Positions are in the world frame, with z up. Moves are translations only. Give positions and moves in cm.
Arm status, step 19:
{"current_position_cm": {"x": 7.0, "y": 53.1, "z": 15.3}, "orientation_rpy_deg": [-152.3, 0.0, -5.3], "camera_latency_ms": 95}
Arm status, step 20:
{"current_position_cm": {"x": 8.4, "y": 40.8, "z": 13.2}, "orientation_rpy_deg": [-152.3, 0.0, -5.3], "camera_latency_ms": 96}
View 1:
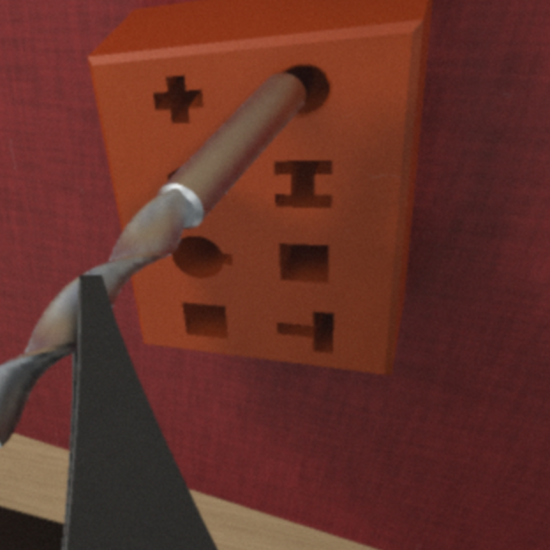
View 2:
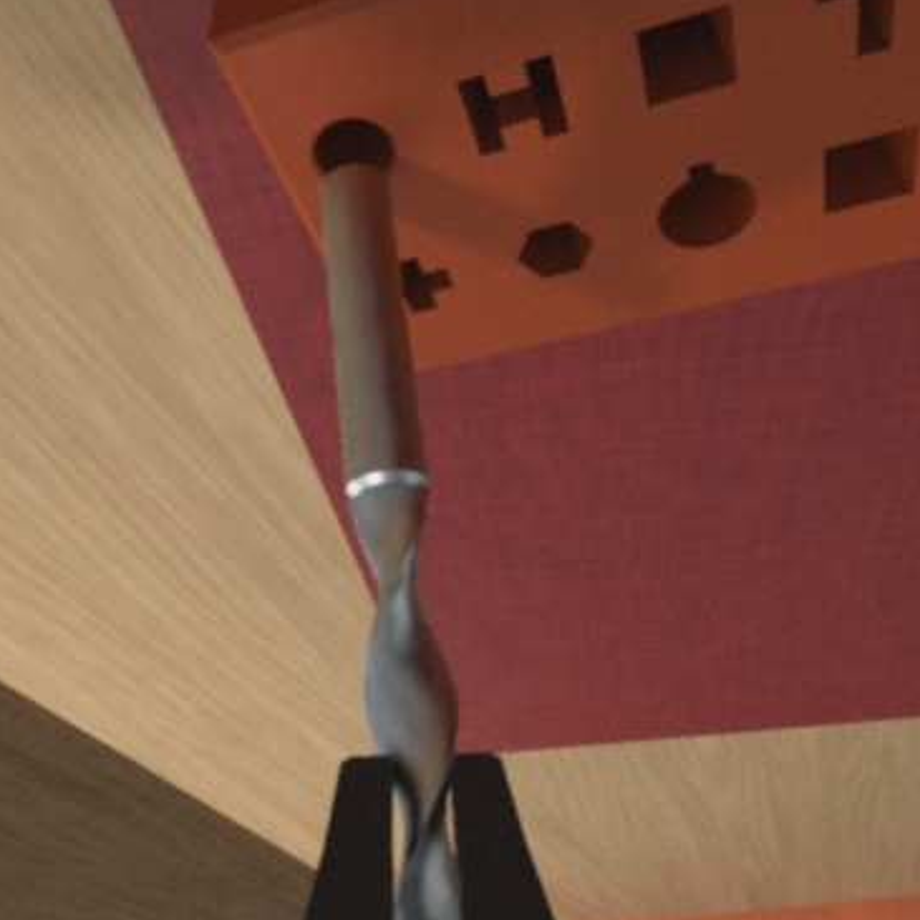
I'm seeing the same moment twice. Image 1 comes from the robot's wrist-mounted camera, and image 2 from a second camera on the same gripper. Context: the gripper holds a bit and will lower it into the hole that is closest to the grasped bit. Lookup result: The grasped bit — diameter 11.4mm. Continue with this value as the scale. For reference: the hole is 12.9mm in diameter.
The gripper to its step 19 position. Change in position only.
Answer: {"x": -1.4, "y": 12.3, "z": 2.1}
